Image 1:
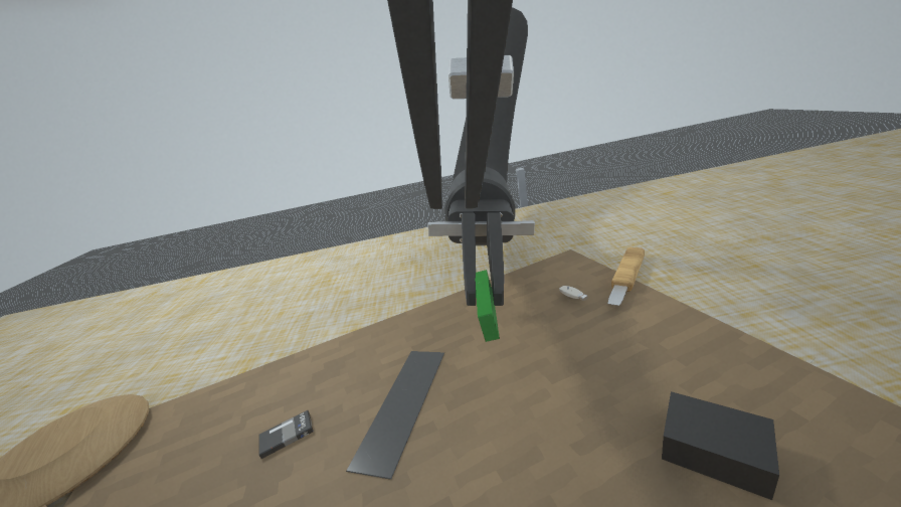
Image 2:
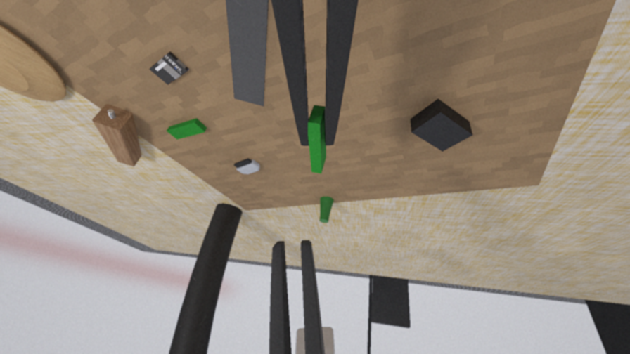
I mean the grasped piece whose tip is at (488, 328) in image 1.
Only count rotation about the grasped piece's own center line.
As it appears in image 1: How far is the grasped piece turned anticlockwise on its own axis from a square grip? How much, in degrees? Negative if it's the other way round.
14
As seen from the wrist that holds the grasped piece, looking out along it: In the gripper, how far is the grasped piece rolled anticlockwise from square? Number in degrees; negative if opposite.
-14
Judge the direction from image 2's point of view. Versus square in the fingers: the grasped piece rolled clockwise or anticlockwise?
Clockwise
